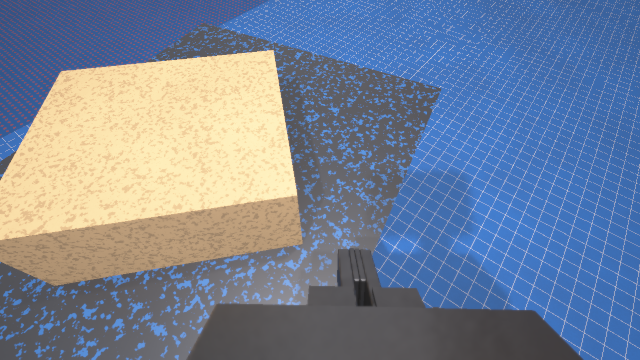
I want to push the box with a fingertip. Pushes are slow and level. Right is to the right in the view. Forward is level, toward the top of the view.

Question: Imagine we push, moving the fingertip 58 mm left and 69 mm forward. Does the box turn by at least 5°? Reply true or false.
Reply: true
